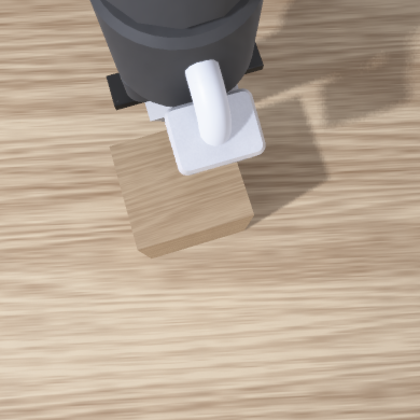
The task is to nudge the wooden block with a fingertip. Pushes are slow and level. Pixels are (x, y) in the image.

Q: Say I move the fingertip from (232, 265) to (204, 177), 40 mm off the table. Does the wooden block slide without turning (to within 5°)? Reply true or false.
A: false
